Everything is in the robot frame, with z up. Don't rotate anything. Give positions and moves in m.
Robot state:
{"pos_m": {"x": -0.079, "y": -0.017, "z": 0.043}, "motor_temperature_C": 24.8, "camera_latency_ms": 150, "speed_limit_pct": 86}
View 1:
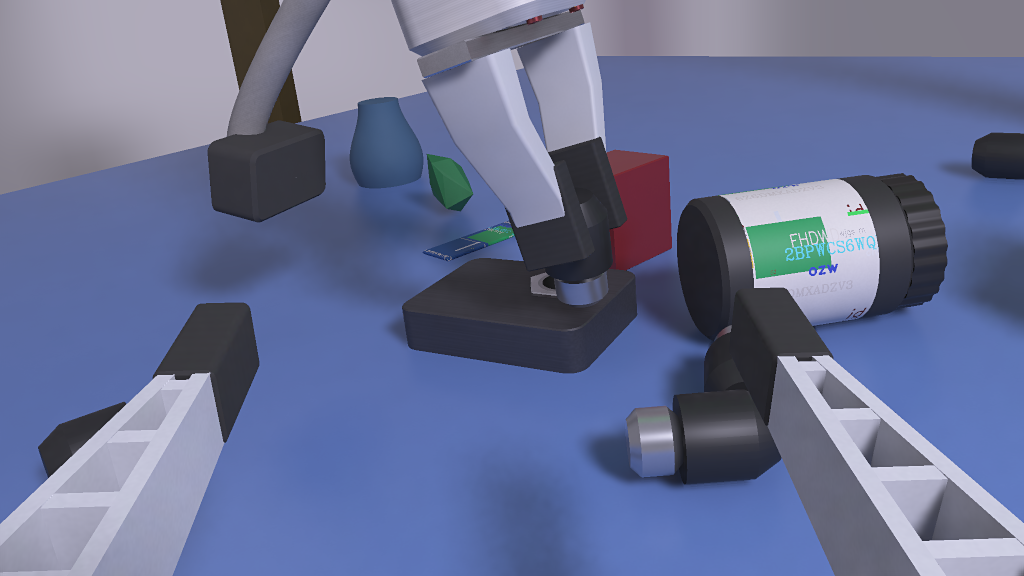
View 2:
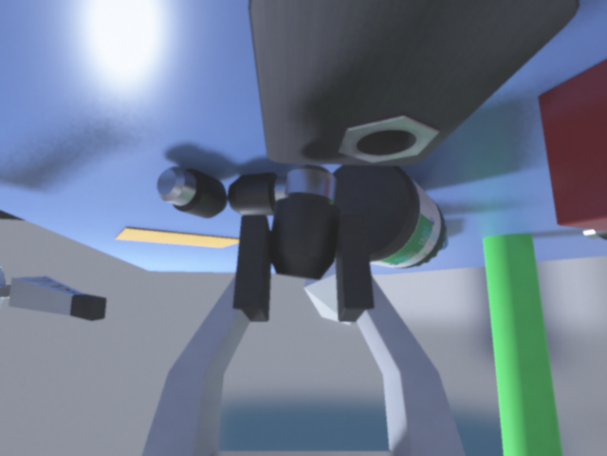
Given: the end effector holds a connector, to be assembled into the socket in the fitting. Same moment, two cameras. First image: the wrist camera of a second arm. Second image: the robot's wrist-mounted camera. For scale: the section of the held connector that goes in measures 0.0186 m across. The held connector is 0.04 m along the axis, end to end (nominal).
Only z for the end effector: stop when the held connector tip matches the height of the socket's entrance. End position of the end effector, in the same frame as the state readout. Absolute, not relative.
{"x": -0.079, "y": -0.017, "z": 0.040}
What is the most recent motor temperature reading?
24.8 C
